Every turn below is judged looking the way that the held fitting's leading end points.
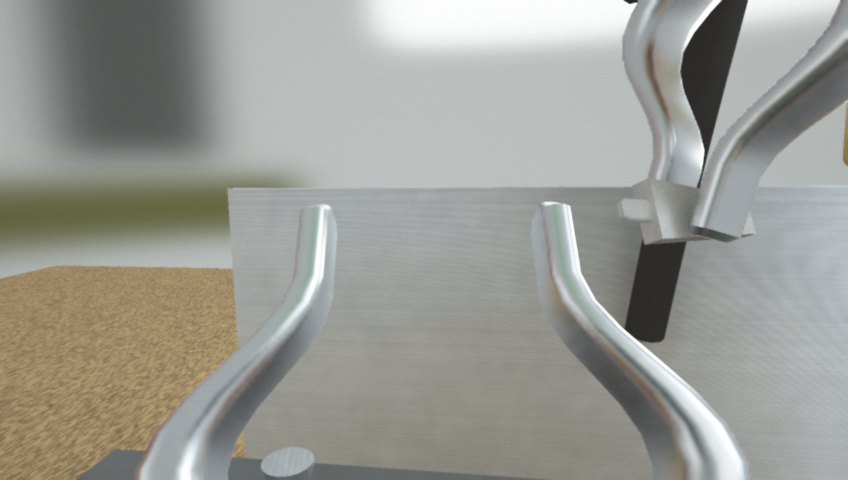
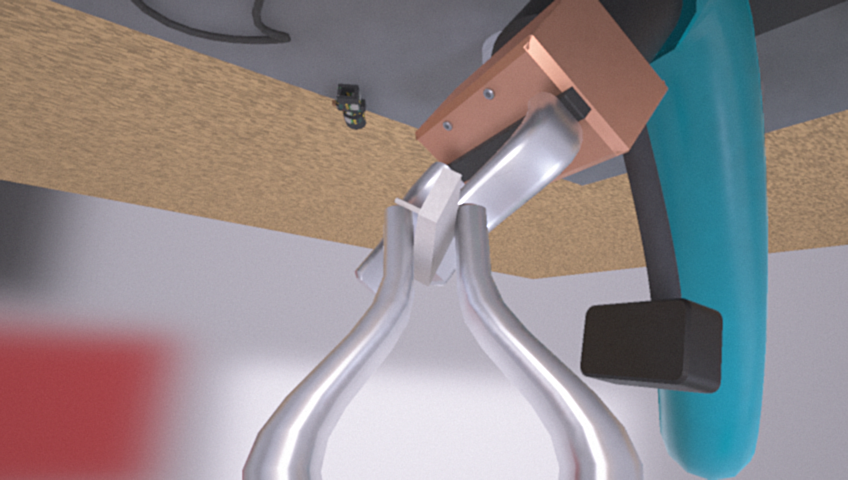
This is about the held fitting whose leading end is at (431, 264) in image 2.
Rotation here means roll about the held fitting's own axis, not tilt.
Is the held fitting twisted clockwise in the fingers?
yes
